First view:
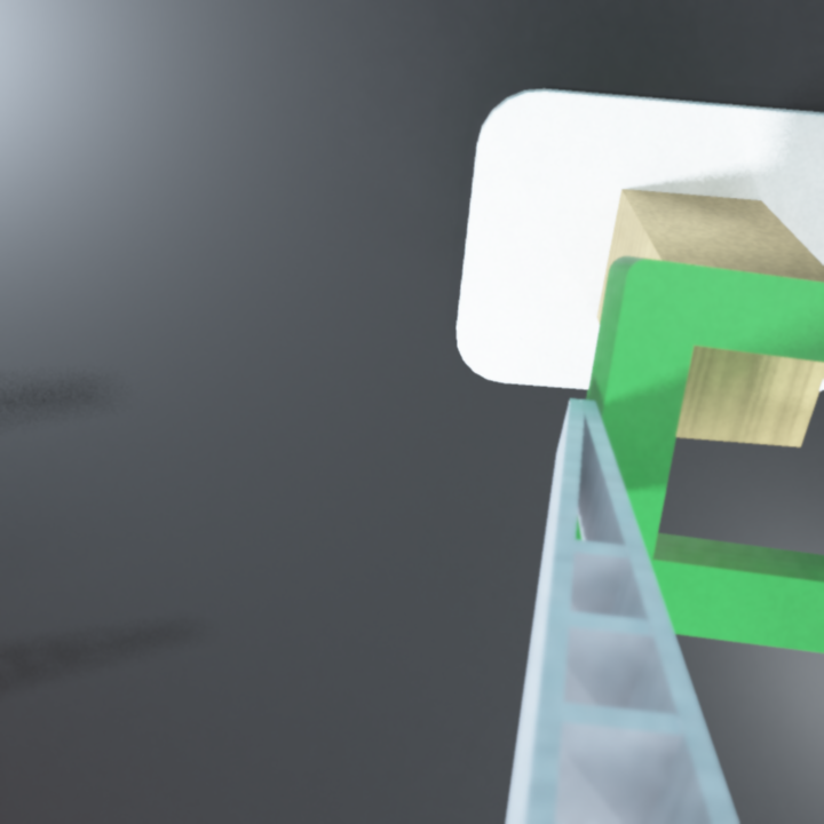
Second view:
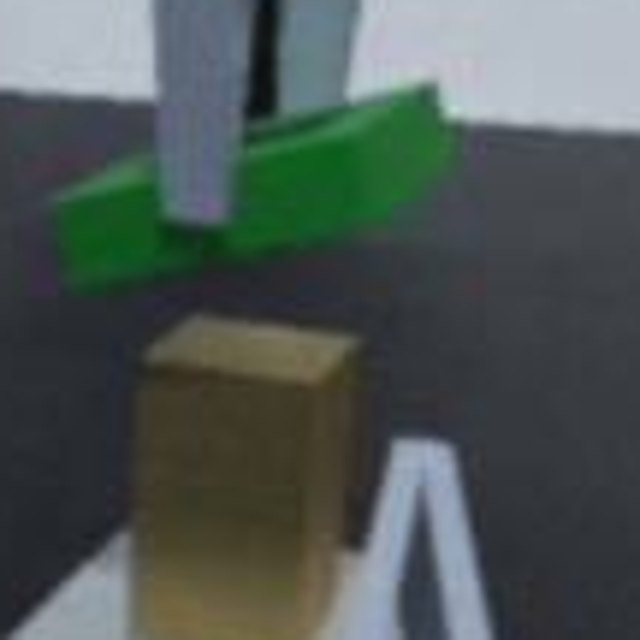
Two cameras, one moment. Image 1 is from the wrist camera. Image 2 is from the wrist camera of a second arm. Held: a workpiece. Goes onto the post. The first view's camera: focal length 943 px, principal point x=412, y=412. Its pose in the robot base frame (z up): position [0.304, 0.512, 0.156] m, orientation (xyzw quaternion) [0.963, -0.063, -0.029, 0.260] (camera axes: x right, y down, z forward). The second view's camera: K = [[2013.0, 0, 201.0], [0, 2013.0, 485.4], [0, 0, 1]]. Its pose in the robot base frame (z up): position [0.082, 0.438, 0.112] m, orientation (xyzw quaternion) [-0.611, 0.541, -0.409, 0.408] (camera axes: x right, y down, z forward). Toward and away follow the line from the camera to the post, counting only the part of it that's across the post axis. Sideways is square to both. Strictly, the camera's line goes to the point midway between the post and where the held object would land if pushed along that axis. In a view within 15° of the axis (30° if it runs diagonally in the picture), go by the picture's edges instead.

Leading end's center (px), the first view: x=749, y=447
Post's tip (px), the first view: x=739, y=367
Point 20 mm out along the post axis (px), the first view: x=787, y=446
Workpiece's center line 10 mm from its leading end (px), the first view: x=780, y=468
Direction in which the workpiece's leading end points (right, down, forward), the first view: [0.01, -0.19, 0.98]
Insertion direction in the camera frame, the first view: [0.02, -0.50, 0.86]
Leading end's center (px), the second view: x=269, y=221
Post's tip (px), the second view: x=252, y=347
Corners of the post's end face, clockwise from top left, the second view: x=139, y=357, x=193, y=316, x=358, y=338, x=317, y=382
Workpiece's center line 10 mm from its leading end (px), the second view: x=248, y=144
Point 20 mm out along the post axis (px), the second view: x=263, y=197
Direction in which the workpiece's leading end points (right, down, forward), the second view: [0.26, 0.93, 0.25]
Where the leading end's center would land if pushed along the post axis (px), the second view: x=259, y=355
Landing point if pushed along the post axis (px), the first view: x=712, y=377
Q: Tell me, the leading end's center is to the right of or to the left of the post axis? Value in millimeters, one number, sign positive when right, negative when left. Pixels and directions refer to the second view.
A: 1.0
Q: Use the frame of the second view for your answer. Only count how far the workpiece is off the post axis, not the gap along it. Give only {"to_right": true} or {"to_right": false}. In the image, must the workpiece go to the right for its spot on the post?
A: {"to_right": false}
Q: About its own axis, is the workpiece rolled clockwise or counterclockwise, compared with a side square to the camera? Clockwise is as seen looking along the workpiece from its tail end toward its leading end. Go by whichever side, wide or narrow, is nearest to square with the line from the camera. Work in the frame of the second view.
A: Clockwise
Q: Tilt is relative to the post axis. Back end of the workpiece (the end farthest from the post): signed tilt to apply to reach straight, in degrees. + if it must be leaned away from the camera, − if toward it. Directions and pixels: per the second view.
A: -4°
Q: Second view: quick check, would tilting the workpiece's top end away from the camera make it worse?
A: yes
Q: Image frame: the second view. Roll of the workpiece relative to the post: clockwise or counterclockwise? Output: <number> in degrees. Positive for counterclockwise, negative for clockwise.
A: -3
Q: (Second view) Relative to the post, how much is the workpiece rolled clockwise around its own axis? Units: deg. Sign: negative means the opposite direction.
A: 3
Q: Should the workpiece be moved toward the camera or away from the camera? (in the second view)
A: away from the camera
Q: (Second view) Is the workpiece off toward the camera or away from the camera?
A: toward the camera
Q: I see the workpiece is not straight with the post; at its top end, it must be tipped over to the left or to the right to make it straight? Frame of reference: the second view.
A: It must be tipped to the right.
